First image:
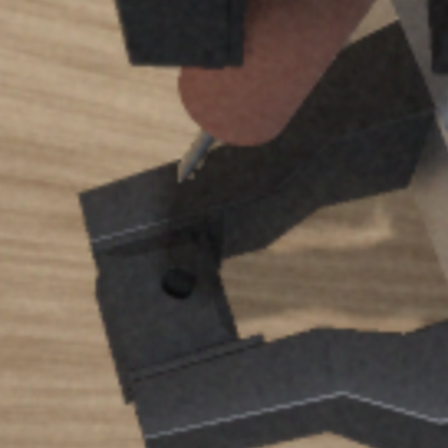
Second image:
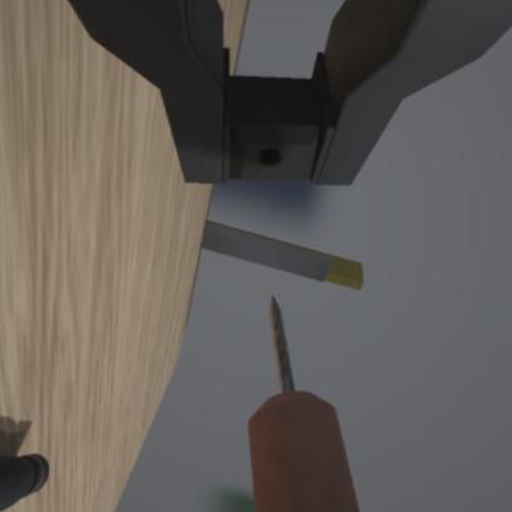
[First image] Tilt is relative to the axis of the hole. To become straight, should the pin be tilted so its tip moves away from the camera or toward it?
It should be tilted so its tip moves away from the camera.

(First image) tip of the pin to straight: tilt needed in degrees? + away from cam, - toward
+2°

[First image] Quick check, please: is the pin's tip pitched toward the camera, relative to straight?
Yes

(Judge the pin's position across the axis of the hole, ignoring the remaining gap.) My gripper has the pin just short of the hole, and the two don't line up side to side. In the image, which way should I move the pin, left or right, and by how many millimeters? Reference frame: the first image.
Right, 3 mm

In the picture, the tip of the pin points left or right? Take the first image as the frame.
left
